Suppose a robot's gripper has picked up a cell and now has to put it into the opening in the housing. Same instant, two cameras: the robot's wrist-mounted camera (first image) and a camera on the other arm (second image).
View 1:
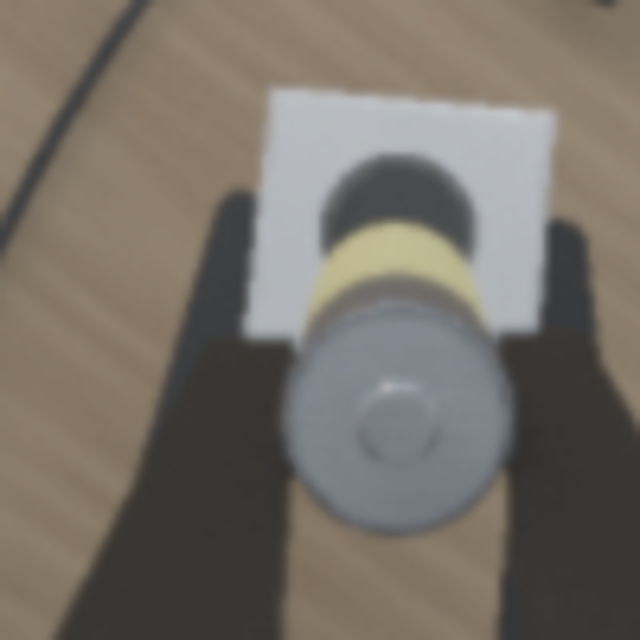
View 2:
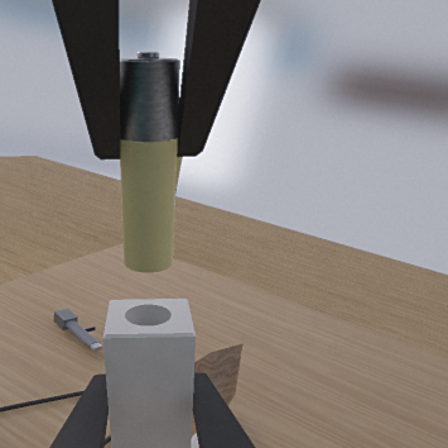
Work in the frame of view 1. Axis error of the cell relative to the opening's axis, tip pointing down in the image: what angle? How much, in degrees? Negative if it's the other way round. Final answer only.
-6
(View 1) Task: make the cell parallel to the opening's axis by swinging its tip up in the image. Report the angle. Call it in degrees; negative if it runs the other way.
-6
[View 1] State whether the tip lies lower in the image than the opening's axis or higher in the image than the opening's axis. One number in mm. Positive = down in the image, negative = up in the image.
7
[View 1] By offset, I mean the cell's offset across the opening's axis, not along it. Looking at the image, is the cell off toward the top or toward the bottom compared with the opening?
It's off toward the bottom of the image.
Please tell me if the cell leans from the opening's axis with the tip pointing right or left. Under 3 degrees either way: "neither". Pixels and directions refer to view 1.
neither
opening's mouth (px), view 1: [398, 232]
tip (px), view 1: [395, 307]
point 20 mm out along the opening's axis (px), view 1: [397, 230]
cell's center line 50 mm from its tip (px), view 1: [397, 421]
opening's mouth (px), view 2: [148, 314]
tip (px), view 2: [148, 262]
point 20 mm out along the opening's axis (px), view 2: [147, 256]
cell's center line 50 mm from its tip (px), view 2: [148, 58]
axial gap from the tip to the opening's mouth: 20 mm
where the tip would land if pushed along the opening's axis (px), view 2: [149, 324]
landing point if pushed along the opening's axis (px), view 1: [395, 301]
